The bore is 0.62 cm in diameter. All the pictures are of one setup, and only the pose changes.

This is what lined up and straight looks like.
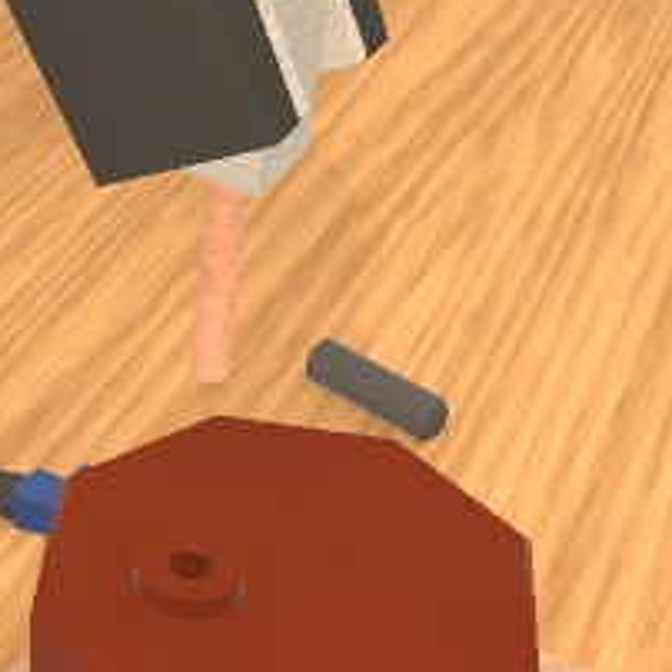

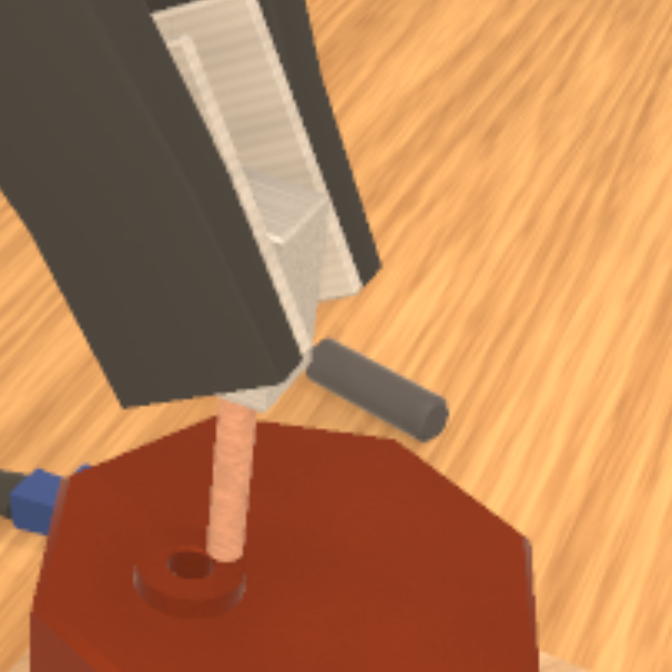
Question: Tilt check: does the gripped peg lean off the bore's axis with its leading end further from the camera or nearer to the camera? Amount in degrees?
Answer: 0.5° nearer

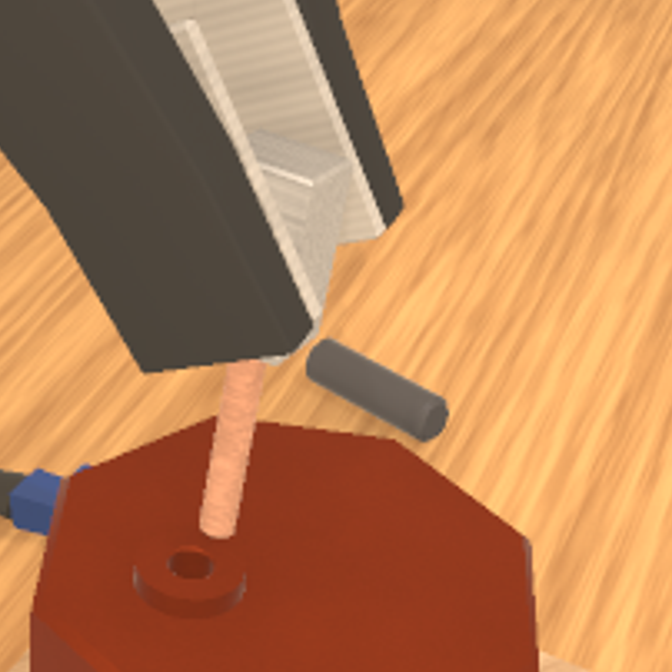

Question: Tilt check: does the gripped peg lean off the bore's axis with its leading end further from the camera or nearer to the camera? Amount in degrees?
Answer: 10.2° nearer

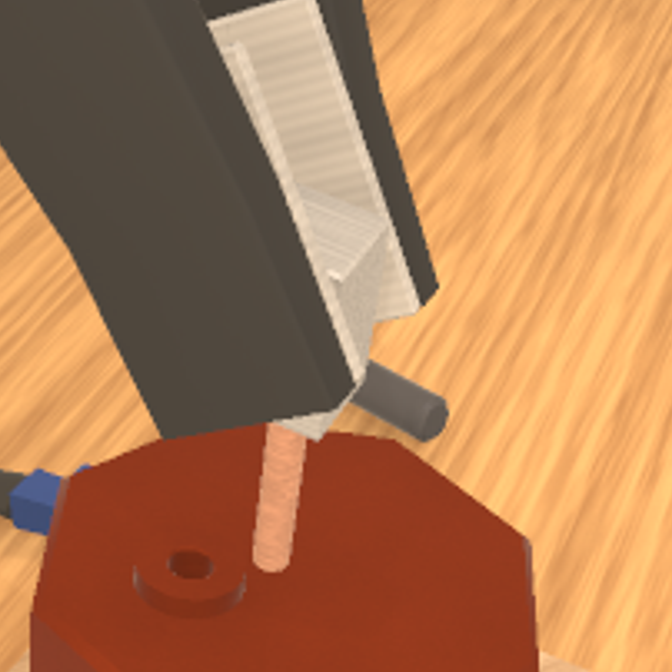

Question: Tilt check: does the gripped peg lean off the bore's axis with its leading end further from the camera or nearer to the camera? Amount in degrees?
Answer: 5.8° further

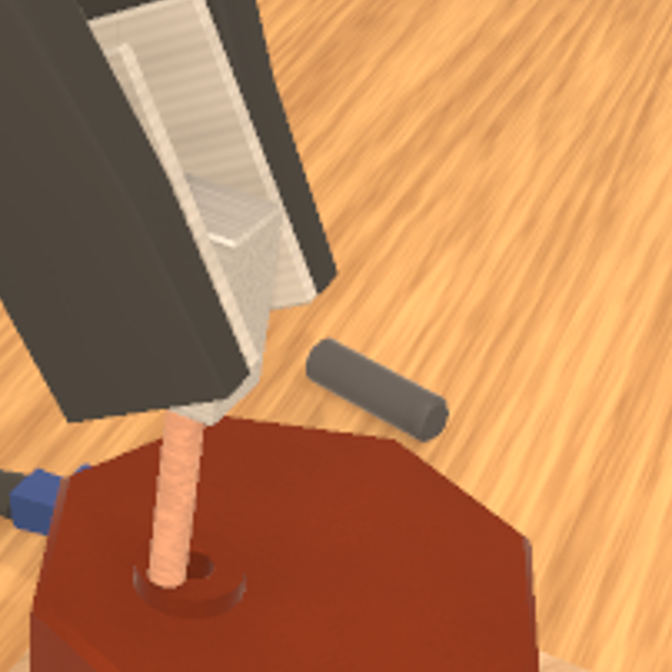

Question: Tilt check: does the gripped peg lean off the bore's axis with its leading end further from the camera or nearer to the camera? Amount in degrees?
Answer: 4.7° nearer

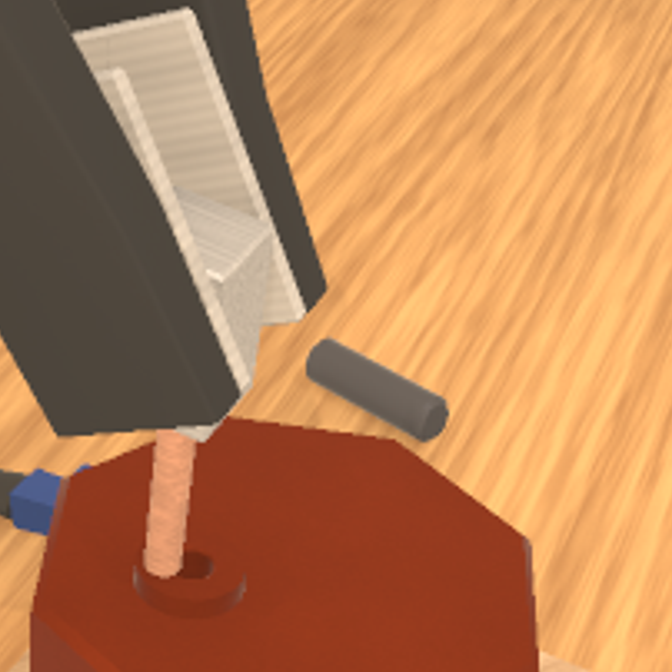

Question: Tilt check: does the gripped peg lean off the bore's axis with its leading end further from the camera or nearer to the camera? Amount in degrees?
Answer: 3.7° further

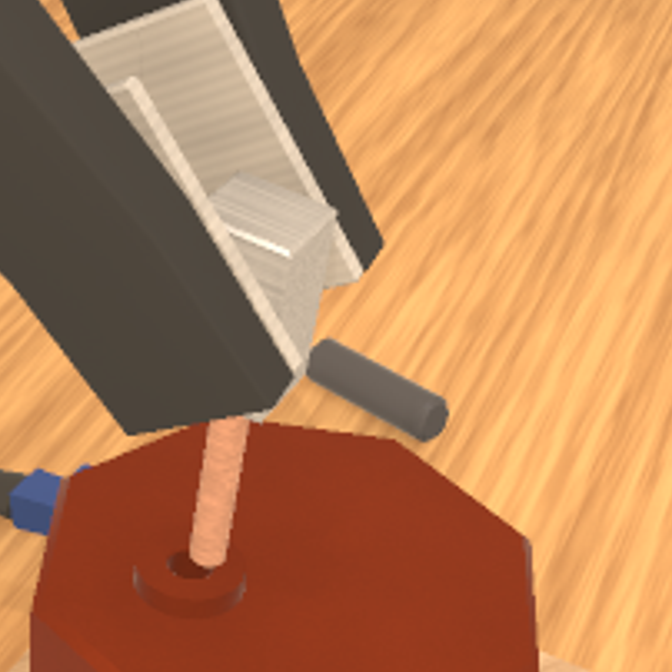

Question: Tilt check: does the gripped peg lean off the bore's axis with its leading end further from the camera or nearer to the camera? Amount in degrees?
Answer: 0.1° further

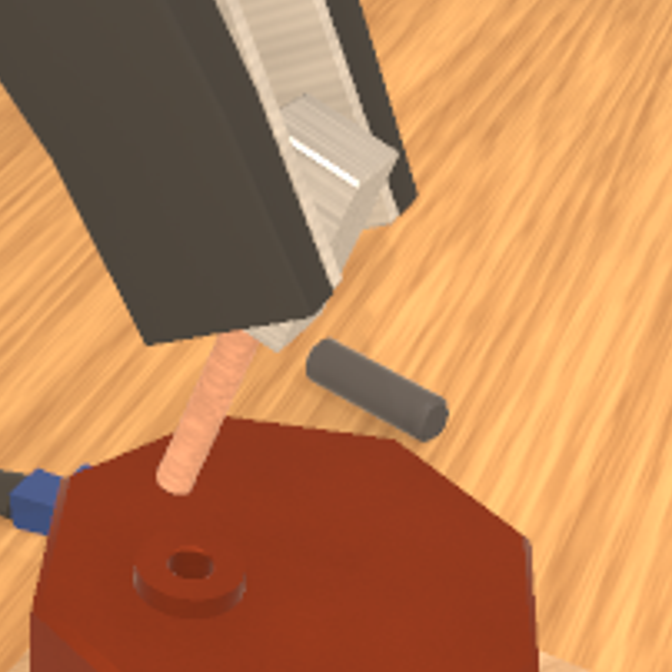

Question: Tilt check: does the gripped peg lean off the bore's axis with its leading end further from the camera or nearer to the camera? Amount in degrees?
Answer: 0.8° nearer
